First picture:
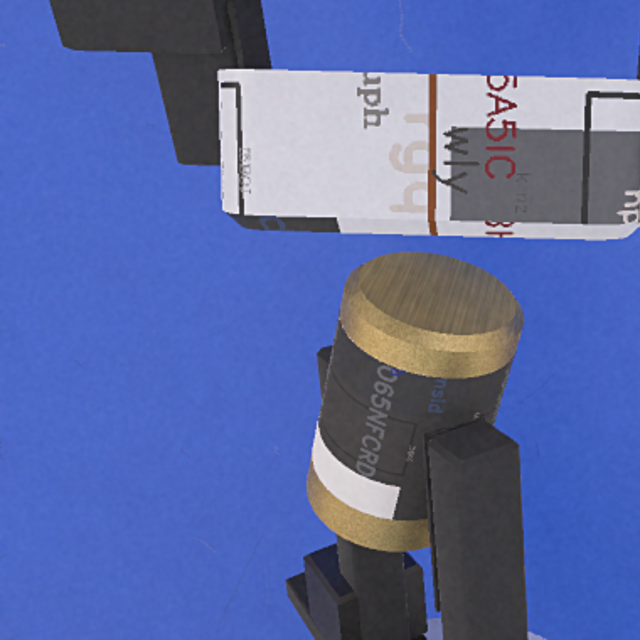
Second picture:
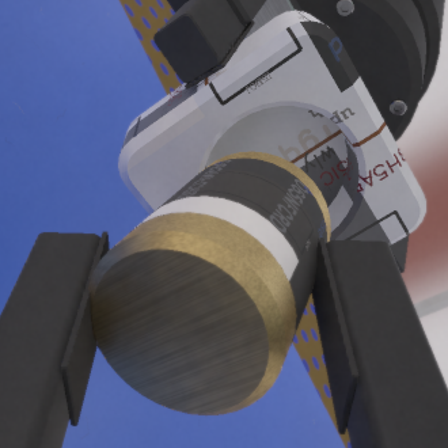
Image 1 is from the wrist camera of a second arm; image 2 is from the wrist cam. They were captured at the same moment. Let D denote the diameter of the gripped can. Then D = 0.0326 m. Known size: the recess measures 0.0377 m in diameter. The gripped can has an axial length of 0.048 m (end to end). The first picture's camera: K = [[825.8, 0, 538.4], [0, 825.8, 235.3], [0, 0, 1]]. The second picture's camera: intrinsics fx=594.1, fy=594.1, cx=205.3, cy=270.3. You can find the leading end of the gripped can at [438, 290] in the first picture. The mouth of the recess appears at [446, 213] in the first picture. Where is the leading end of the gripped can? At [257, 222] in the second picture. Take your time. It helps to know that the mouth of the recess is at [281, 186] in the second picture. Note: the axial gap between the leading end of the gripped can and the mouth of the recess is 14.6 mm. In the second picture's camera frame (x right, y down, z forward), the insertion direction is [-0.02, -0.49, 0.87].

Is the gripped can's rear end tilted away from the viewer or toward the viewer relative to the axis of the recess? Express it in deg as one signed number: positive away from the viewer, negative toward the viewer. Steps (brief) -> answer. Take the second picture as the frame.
Leading end at [257, 222]
30 mm back along its center line: [214, 282]
If it were straight, that would be at [274, 294]
The difference has a component of 22.5 px toward the viewer
At about 4.86 px/mm, that's 22.5 / 4.86 = 4.6 mm
Its rear end leans asin(4.6 / 30) = 9° that way, so its leading end points away from the viewer
So: -9
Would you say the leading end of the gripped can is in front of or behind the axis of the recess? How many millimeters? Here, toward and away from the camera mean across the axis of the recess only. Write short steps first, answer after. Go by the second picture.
The second picture: leading end at [257, 222], recess at [281, 186]
The first picture: leading end at [438, 290], recess at [446, 213]
Let g be the gap along the axis, d the offset away from the second picture's camera, and s the offset to the right in the second picture
s ≈ -7.6 mm
In the second picture it looks 5.4 mm out along the axis: 0.39 g + 0.92 d + 0.06 s = 5.4
In the first picture it looks 13.6 mm out along the axis: 0.99 g - 0.02 d + 0.12 s = 13.6
Solving: g = 14.7 mm, d = 0.1 mm
So: behind, 0.1 mm
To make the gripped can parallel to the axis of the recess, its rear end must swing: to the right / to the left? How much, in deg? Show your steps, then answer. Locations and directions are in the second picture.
Leading end at [257, 222]
30 mm back along its center line: [214, 282]
If it were straight, that would be at [274, 294]
The difference has a component of 53.6 px to the left
At about 5.67 px/mm, that's 53.6 / 5.67 = 9.5 mm
Its rear end leans asin(9.5 / 30) = 18° that way, so its leading end points to the right
So: right, 18°
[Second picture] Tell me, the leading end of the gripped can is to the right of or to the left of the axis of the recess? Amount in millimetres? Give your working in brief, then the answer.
Leading end at [257, 222], recess at [281, 186]
Gap along the axis ≈ 14.6 mm
Pushed straight in, it lands at [251, 196]
Its miss has a component of 32.1 px to the left
Scale that way ≈ 4.21 px/mm
Offset = 32.1 / 4.21 = 7.6 mm
So: left, 7.6 mm
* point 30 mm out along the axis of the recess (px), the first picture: [444, 386]
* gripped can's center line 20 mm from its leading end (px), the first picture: [416, 381]
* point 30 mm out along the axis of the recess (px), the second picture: [302, 243]
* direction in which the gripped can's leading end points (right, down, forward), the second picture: [0.33, -0.42, 0.85]
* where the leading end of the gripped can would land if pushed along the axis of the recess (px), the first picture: [439, 208]
